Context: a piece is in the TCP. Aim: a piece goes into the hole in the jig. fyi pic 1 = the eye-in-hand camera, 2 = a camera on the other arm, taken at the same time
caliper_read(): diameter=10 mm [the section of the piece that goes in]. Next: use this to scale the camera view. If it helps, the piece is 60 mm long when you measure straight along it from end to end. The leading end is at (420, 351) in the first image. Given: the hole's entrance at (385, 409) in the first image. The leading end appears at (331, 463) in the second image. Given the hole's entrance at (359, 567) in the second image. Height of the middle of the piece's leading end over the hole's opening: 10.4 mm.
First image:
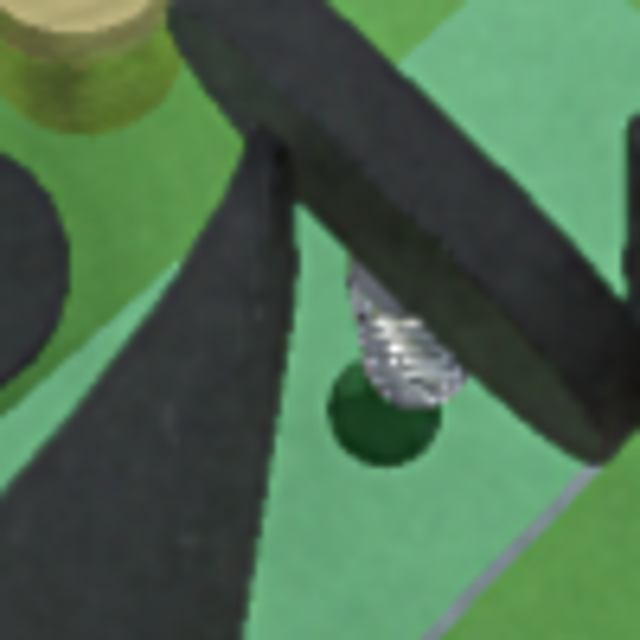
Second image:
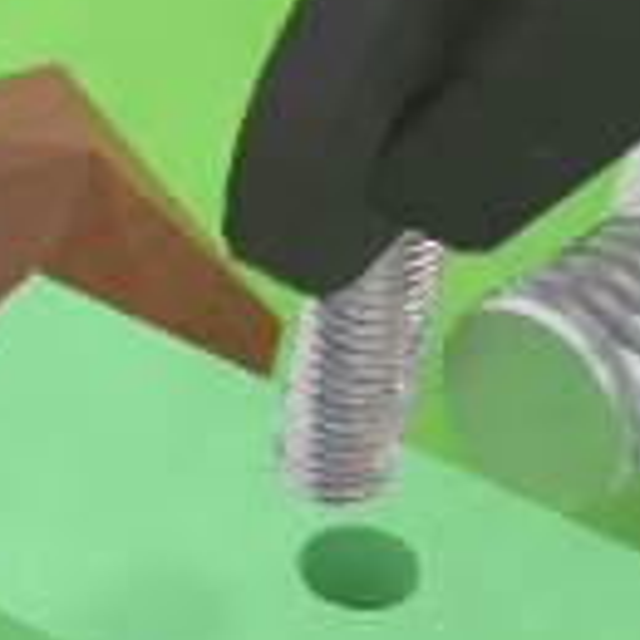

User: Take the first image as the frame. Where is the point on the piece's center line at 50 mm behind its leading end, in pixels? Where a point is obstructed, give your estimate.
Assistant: (406, 185)
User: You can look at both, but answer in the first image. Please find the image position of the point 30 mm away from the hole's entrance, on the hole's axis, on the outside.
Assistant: (422, 344)
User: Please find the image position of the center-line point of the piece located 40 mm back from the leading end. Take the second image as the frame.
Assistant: (412, 92)
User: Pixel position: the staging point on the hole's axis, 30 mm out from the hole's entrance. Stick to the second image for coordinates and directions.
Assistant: (413, 285)
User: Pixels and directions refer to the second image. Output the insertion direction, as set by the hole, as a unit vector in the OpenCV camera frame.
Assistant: [0.00, 0.68, 0.74]
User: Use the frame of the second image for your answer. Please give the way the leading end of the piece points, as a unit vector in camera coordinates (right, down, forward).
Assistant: [0.00, 0.58, 0.82]
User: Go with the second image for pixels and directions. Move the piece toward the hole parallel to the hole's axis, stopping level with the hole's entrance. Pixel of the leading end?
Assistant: (315, 554)
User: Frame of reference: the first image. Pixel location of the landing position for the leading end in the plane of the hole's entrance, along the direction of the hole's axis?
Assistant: (407, 373)
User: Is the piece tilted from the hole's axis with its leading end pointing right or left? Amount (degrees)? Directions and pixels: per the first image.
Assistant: right, 7°
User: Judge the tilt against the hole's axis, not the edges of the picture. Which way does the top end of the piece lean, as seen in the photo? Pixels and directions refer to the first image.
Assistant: Left
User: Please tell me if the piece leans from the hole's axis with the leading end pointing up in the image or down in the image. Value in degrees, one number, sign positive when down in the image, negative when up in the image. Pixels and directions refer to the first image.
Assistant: 1
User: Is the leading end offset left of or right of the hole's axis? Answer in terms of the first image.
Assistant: right
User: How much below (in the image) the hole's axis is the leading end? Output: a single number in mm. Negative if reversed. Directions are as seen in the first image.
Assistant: -3.2
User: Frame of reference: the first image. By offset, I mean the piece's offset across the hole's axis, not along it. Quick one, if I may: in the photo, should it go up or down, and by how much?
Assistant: Down, 3.2 mm
